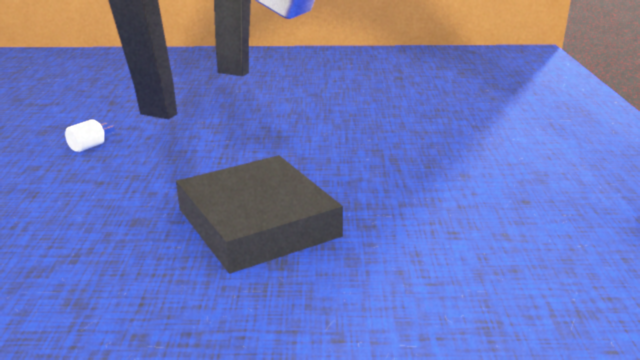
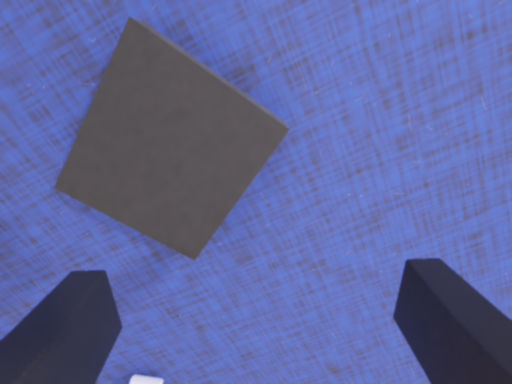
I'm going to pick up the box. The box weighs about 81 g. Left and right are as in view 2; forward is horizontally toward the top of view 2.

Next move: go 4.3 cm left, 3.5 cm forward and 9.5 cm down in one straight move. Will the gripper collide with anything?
No
